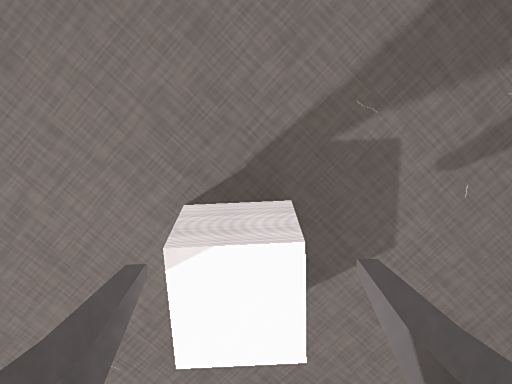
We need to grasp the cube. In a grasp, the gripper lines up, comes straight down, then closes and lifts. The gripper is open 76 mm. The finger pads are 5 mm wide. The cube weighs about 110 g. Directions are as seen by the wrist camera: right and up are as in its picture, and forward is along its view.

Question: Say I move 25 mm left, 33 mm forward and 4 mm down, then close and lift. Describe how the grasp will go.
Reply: A finger hits the cube on the way in.

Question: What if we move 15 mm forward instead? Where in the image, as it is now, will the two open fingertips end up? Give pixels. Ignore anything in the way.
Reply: (157, 262) and (347, 257)

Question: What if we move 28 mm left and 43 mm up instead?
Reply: (69, 150) and (279, 146)

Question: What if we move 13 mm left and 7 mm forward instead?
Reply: (116, 265) and (316, 261)

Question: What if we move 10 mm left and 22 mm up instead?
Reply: (119, 209) and (329, 205)

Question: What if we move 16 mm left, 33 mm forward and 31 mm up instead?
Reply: (130, 184) and (302, 180)

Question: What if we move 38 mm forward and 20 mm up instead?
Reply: (168, 210) and (336, 206)

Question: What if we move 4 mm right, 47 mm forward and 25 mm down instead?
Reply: (181, 302) and (341, 298)

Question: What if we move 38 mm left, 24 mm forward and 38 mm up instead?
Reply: (71, 168) and (253, 164)
